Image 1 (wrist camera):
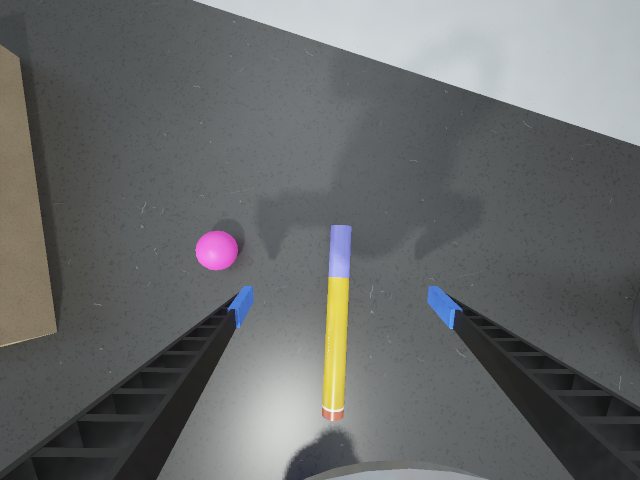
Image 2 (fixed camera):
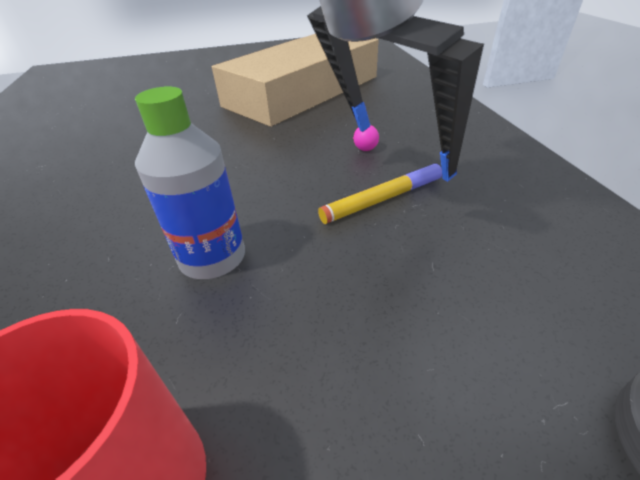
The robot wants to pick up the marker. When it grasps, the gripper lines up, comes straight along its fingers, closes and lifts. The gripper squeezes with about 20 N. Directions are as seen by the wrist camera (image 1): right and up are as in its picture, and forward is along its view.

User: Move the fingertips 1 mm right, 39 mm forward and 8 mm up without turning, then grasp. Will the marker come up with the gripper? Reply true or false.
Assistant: true

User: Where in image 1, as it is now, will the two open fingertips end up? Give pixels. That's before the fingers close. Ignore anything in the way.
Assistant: [267, 273] and [408, 273]

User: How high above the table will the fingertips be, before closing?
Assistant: 10 mm

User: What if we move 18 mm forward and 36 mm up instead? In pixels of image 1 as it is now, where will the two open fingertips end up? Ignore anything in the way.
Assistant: [259, 237] and [416, 237]

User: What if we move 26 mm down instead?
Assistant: [253, 335] and [427, 335]

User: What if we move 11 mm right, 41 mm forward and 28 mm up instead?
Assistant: [280, 248] and [420, 248]

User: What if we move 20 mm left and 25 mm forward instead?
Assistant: [234, 287] and [385, 287]

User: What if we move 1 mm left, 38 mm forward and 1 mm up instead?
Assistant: [264, 283] and [406, 283]

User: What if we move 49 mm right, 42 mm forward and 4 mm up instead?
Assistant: [329, 278] and [469, 278]
